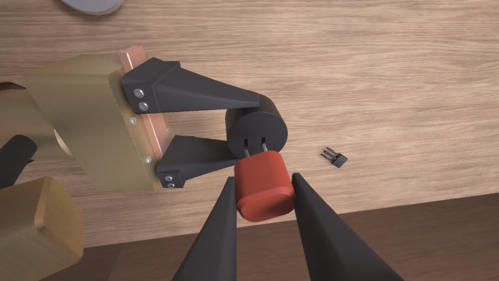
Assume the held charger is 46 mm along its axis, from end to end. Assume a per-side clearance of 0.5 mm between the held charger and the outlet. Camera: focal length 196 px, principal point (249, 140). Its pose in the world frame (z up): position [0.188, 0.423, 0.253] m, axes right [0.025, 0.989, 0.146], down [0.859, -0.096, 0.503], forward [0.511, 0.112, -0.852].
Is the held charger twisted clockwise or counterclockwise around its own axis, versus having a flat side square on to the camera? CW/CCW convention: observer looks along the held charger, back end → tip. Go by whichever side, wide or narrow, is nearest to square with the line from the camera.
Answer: Counterclockwise

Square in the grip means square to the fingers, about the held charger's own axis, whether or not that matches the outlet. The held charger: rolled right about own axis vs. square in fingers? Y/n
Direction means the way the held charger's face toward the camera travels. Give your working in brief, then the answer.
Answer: Across its tip, its midline runs from (246, 152) to (265, 146)
Square in the fingers, that would run from (245, 150) to (266, 148)
So it's rolled about 17° left
Final answer: No

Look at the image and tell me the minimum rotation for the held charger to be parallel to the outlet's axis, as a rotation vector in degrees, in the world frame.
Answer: [-2, -1, 0]

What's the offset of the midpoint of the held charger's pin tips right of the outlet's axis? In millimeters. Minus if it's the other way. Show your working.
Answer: Tip at (255, 149), outlet at (254, 142)
Gap along the axis ≈ 8.7 mm
Pushed straight in, it lands at (253, 141)
Its miss has a component of 0.7 px left
Scale that way ≈ 1.39 px/mm
Offset = 0.7 / 1.39 = 0.5 mm
Final answer: -0.5

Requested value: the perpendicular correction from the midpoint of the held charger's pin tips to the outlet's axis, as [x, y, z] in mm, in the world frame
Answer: [0.4, 0.6, 0.0]

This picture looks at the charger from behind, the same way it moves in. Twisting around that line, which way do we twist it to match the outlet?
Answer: Clockwise.

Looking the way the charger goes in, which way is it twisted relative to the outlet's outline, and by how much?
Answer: Counterclockwise, 19°

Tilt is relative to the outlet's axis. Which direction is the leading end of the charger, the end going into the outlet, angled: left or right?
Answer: right

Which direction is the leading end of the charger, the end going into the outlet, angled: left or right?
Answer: right
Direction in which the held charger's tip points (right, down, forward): [-0.11, -0.60, 0.79]
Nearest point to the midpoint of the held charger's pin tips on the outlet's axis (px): (256, 149)
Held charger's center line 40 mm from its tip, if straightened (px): (268, 197)
